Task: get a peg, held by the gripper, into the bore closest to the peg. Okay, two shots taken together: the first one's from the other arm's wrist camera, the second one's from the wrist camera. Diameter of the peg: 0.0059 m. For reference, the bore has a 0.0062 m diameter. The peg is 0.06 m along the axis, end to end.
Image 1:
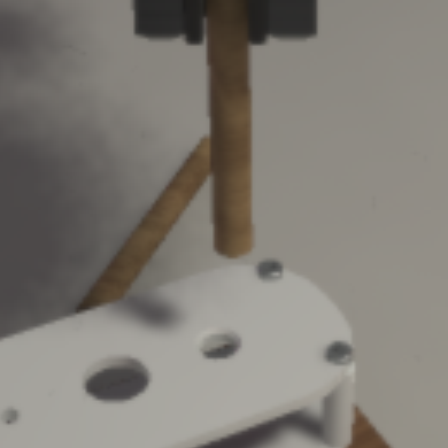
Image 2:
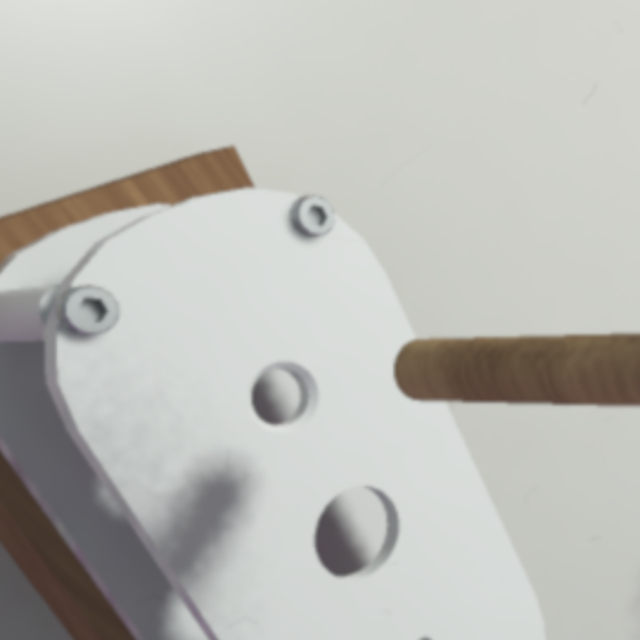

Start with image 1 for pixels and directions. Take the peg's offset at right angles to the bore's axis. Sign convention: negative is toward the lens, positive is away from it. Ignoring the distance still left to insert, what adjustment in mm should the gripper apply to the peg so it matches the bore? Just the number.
1
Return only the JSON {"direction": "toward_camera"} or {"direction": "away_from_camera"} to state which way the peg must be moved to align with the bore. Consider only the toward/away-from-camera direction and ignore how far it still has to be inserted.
{"direction": "away_from_camera"}
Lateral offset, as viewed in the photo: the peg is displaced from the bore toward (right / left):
Right
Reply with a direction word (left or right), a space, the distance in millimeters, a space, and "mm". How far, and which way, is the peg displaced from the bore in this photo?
right 3 mm
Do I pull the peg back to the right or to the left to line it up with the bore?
left
